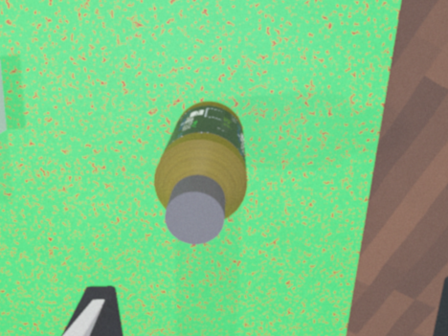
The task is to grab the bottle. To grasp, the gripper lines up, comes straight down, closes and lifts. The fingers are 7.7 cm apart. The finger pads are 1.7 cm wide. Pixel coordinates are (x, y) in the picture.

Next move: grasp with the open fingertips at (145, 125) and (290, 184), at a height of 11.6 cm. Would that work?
No
